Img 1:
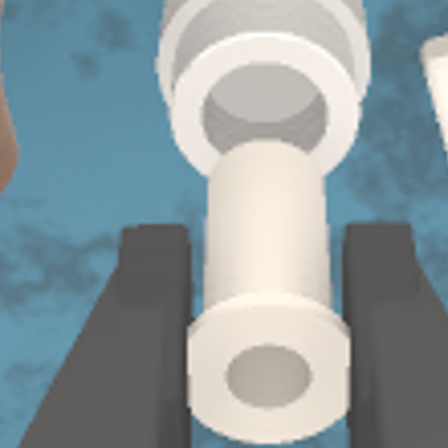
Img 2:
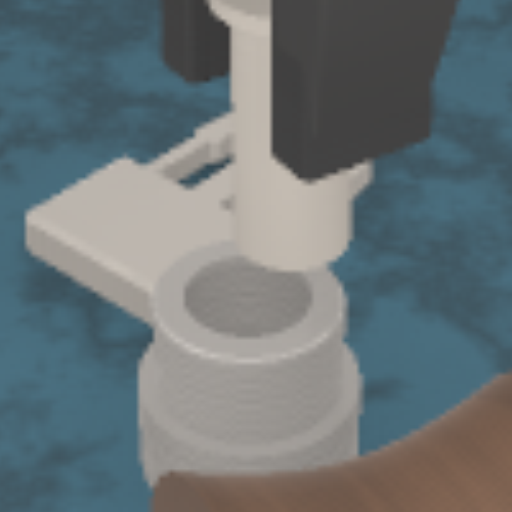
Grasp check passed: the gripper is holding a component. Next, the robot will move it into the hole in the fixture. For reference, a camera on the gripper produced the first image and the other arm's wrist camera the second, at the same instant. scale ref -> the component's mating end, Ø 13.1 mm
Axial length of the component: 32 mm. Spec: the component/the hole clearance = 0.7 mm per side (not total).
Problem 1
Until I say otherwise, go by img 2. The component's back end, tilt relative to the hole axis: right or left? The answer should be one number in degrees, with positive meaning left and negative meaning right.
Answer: 0

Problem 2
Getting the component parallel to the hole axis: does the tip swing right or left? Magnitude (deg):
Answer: 0°

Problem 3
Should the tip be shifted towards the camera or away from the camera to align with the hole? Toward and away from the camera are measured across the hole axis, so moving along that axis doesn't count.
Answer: towards

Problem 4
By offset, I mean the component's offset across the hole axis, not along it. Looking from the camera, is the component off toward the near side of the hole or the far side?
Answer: Far side
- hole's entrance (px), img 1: [264, 117]
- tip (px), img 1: [266, 188]
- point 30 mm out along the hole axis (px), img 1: [267, 278]
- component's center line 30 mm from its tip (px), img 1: [268, 363]
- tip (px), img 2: [291, 234]
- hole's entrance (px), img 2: [248, 295]
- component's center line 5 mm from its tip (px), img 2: [291, 197]
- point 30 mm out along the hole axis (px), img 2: [246, 62]
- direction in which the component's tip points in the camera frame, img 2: [0.02, 0.90, 0.43]
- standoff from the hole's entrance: 5.9 mm
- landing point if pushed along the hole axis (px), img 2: [291, 277]
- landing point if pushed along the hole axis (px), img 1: [265, 160]
